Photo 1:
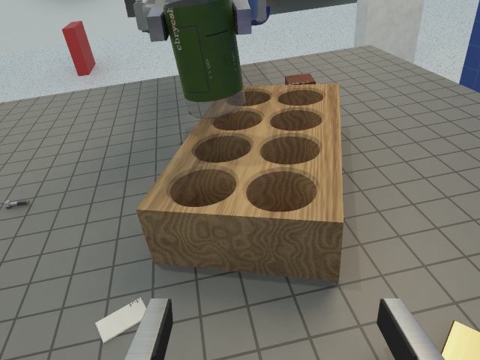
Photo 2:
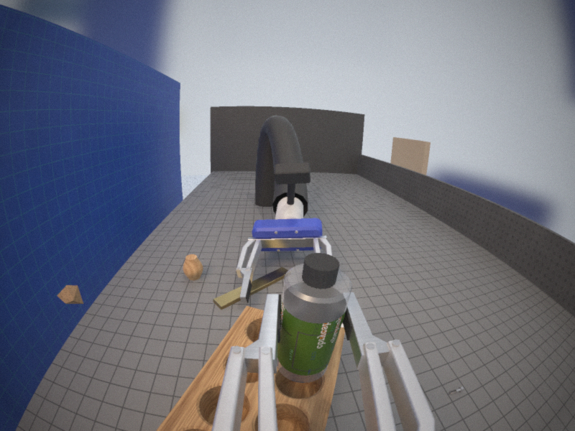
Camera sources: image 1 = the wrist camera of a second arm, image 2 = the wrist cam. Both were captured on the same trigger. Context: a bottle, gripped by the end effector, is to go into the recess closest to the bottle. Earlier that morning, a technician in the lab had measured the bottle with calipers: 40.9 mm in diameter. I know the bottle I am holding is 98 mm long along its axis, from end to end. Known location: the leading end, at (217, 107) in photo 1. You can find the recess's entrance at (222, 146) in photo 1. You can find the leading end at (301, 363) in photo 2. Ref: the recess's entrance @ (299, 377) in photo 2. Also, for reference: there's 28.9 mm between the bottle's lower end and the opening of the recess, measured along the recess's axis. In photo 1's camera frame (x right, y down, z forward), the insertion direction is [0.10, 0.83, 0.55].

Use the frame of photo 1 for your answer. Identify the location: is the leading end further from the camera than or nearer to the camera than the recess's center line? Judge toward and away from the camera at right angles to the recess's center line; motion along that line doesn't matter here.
further
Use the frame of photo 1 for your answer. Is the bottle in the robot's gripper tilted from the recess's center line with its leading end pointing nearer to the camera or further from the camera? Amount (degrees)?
nearer, 1°
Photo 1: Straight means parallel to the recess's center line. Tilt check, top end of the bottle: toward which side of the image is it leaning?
Left
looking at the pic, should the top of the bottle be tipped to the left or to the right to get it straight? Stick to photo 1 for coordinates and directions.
right
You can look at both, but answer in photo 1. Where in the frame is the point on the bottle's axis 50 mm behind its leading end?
(202, 33)
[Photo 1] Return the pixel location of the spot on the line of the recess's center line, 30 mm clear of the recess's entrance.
(217, 108)
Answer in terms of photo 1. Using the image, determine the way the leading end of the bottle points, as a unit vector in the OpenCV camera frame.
[0.14, 0.83, 0.54]
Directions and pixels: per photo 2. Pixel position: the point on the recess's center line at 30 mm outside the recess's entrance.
(301, 359)
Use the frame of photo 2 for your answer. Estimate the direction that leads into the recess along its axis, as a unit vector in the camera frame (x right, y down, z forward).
[-0.04, 0.94, 0.34]
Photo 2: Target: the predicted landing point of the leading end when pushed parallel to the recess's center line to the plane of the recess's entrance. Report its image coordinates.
(299, 381)
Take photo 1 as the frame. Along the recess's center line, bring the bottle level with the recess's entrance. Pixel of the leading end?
(222, 144)
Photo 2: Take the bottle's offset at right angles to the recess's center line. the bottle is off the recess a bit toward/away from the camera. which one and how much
toward, 3.4 mm
